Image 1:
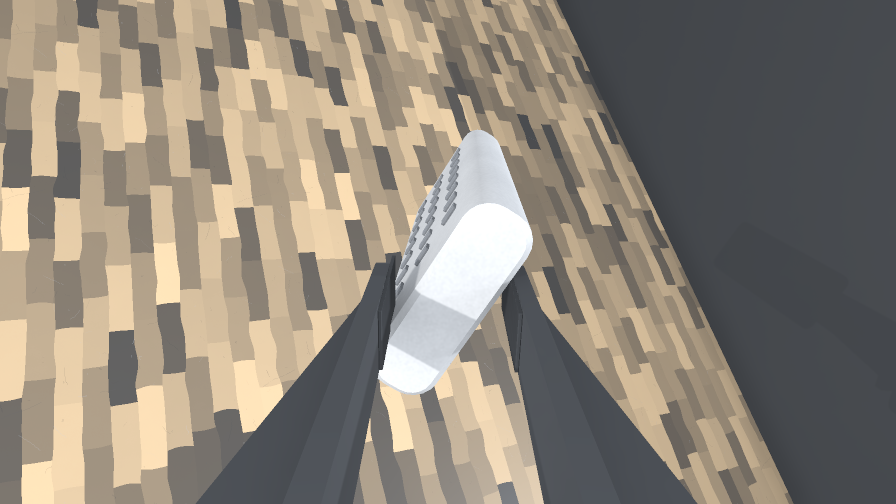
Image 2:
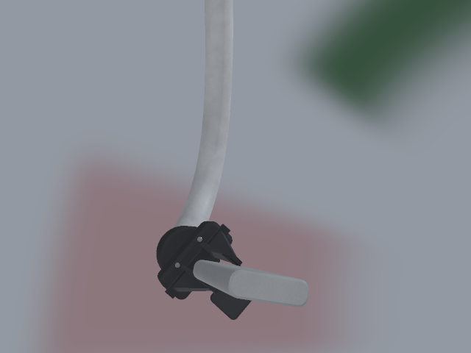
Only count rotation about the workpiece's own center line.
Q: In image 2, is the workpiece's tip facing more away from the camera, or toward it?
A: toward

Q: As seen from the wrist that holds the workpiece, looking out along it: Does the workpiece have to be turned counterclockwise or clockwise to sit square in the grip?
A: counterclockwise
